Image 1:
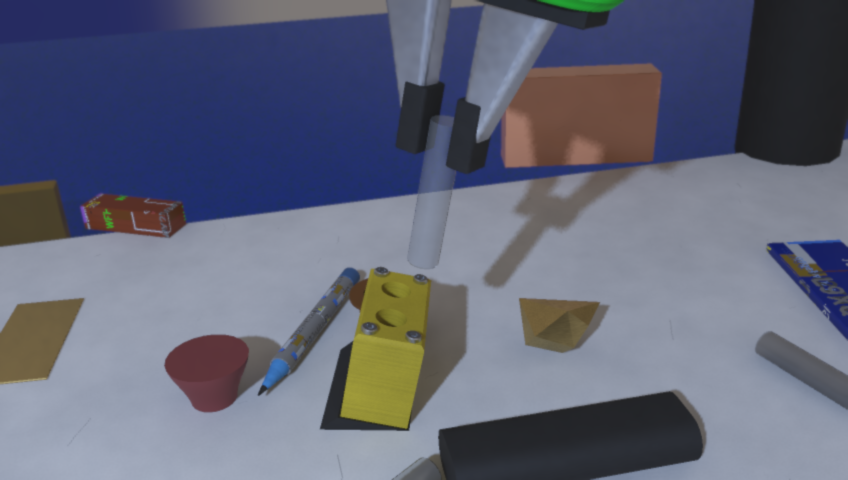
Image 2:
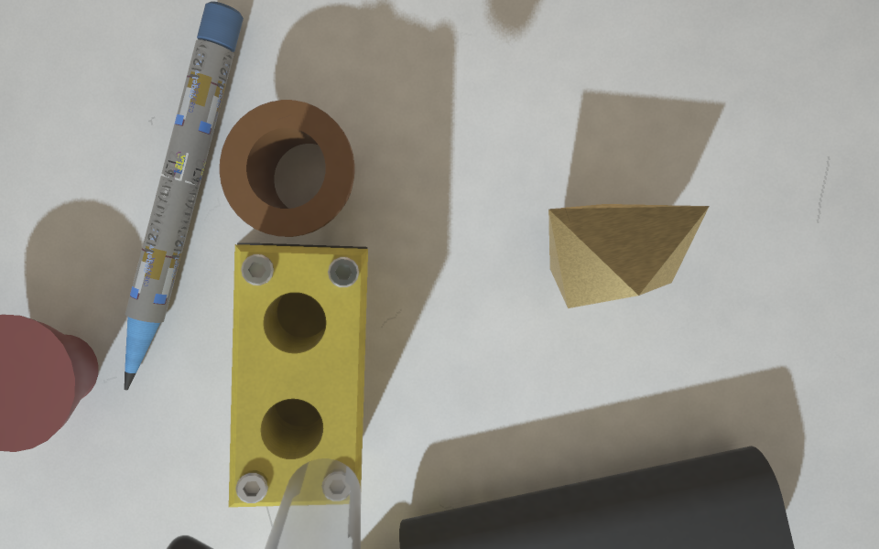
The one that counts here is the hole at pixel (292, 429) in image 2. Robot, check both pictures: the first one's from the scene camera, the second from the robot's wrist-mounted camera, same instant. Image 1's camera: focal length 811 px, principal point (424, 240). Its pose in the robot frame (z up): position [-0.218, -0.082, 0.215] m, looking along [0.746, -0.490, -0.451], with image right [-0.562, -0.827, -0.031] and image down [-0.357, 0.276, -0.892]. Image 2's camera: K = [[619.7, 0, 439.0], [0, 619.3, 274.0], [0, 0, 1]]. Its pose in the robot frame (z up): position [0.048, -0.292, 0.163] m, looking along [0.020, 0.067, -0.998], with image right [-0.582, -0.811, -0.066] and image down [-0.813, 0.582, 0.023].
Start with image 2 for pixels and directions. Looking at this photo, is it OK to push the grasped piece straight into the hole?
Not yet. Move the grasped piece 8.7 mm to the left and 1.5 mm nearer to the camera. Then guide it straight in.
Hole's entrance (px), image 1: (391, 317)
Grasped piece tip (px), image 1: (422, 262)
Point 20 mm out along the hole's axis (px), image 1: (398, 278)
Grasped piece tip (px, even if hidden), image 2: (323, 493)
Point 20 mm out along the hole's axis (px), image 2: (283, 457)
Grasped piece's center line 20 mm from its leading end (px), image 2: (315, 541)
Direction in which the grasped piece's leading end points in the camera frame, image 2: [-0.12, 0.00, 0.99]
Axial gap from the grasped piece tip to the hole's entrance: 31.5 mm
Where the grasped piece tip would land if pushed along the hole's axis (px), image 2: (328, 441)
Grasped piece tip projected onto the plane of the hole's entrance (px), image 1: (409, 324)
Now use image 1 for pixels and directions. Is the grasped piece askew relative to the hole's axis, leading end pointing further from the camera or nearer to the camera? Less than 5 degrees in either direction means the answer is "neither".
neither
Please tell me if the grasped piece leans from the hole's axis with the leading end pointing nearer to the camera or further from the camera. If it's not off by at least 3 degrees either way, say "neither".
neither
